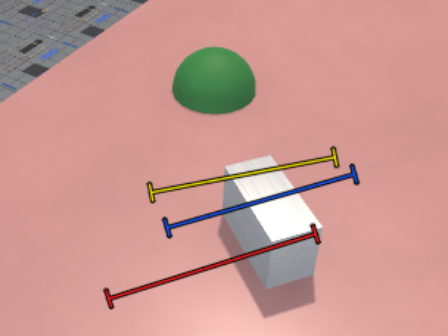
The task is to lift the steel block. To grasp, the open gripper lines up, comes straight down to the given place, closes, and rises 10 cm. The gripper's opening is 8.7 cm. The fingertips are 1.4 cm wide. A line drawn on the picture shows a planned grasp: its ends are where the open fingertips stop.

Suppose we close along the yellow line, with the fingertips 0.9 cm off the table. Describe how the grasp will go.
The fingers miss it, and close on air.
